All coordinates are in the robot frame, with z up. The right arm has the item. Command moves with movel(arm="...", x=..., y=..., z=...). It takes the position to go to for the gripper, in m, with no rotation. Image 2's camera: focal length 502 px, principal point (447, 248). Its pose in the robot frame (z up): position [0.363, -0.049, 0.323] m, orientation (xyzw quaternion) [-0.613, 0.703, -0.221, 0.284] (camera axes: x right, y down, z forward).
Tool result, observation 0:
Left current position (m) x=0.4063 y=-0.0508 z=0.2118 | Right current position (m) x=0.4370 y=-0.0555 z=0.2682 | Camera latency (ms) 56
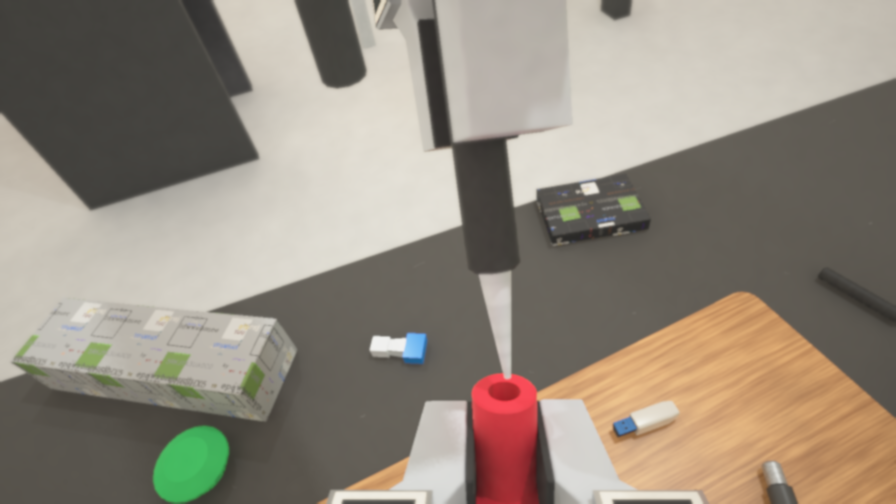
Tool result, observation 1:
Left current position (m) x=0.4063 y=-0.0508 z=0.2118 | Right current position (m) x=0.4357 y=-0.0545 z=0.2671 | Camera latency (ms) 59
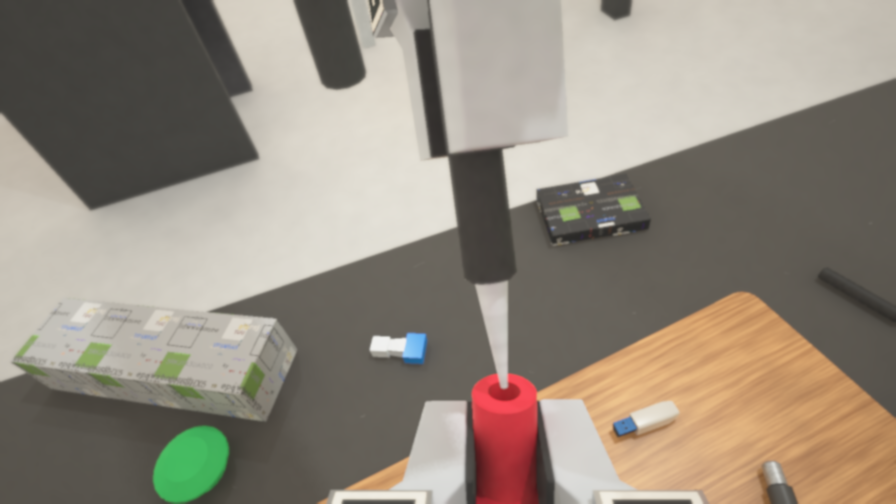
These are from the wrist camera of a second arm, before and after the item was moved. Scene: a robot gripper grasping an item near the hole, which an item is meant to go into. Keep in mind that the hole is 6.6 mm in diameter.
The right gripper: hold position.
movel(arm="right", x=0.4357, y=-0.0545, z=0.2671)

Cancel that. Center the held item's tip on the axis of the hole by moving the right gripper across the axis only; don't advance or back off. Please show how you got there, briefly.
Now at x=0.4357 y=-0.0545 z=0.2671
Move by x=0.0022 y=-0.0003 z=-0.0012
x: 0.4357 + 0.0022 = 0.4379
y: -0.0545 - 0.0003 = -0.0548
z: 0.2671 - 0.0012 = 0.2659
Answer: movel(arm="right", x=0.4379, y=-0.0548, z=0.2659)
